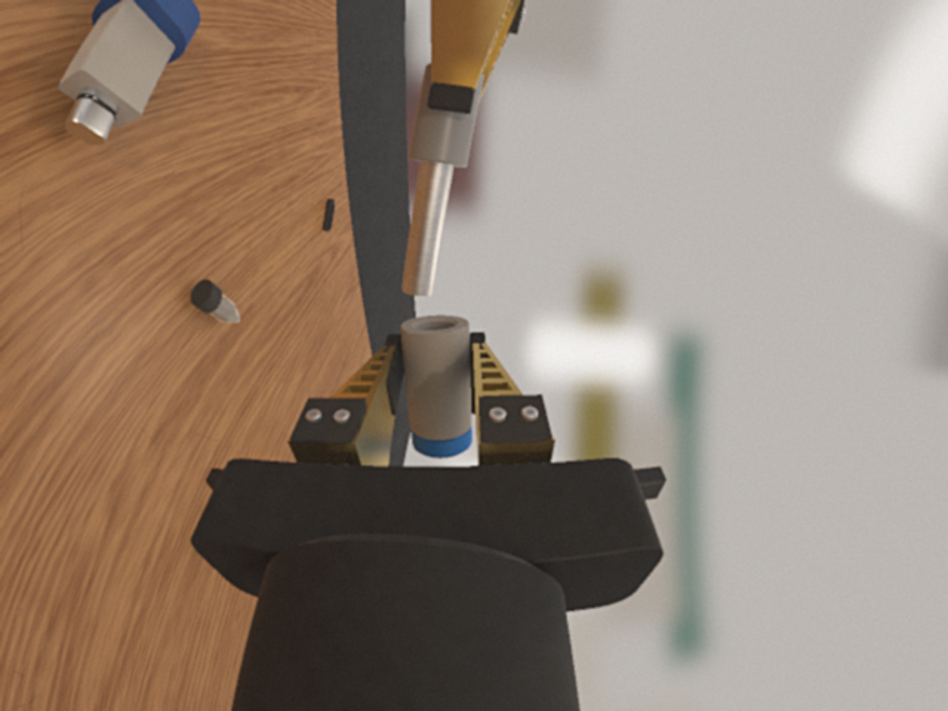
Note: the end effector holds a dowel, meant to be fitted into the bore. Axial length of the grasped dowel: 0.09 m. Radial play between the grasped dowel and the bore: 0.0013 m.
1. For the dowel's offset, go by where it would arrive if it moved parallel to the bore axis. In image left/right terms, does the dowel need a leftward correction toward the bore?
No
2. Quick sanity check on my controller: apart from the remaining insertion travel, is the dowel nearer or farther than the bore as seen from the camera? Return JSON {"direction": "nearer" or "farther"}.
{"direction": "farther"}
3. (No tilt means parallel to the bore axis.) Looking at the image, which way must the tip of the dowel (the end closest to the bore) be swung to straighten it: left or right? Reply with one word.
right
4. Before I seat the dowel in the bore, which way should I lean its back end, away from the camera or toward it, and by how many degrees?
Away from the camera, by 5.7 degrees.
